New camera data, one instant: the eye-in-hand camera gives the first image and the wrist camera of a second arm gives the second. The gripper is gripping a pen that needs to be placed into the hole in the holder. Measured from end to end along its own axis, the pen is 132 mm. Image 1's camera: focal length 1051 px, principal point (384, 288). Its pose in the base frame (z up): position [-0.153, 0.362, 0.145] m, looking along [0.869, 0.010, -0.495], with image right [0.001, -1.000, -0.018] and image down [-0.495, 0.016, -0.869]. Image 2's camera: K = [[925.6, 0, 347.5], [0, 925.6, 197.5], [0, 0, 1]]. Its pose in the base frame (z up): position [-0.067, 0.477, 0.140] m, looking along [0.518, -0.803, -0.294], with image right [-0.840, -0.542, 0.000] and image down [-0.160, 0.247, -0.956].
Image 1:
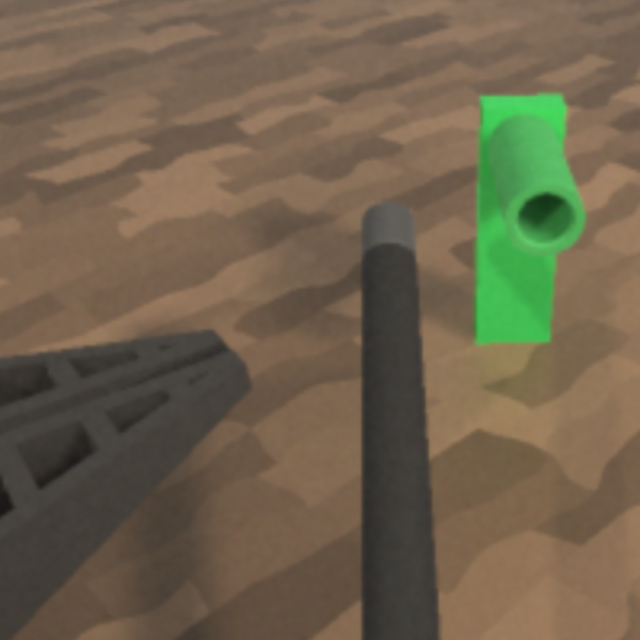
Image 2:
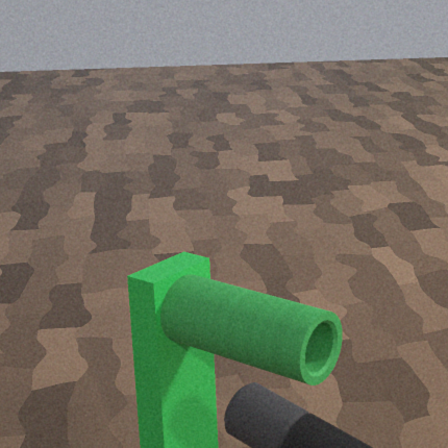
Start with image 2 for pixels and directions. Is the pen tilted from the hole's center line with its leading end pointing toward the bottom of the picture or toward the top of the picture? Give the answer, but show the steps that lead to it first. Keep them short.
Leading end at (238, 405)
10 mm back along its center line: (283, 431)
If it were straight, that would be at (283, 421)
The difference has a component of 9.8 px toward the bottom of the picture
At about 5.87 px/mm, that's 9.8 / 5.87 = 1.7 mm
Its back end leans asin(1.7 / 10) = 10° that way, so its leading end points toward the top of the picture
=> Up

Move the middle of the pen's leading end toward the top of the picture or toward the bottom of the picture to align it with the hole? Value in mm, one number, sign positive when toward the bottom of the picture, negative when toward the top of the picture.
-15.3

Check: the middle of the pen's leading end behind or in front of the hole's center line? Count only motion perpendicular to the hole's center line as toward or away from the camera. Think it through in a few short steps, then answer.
Image 2: leading end at (238, 405), hole at (321, 348)
Image 1: leading end at (387, 219), hole at (544, 220)
Let g be the gap along the axis, d the offset away from image 2's camera, and s the offset downward in image 2
s ≈ 15.3 mm
In image 2 it looks -11.5 mm out along the axis: 0.86 g + 0.51 d - 0.02 s = -11.5
In image 1 it looks -28.6 mm across the axis (right is positive): 0.62 d - 0.78 s = -28.6
Solving: g = 2.9 mm, d = -26.9 mm
=> In front

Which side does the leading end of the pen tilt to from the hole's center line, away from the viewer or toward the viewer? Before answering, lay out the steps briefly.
If it were straight, the pen would be seen about 56° from end-on
It's seen about 64° from end-on
Its back end leans 64 - 56 = 8° away from the viewer, so its leading end points toward the viewer
=> Toward
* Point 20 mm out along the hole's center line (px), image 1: (559, 269)
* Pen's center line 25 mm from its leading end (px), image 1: (390, 307)
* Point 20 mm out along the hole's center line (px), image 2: (404, 372)
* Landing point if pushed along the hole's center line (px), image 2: (226, 401)
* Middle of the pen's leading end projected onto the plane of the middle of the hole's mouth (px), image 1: (387, 213)

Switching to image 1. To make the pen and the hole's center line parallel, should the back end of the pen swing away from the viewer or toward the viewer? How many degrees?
12° toward

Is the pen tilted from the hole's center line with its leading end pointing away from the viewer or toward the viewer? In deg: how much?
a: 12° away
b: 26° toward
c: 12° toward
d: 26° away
c
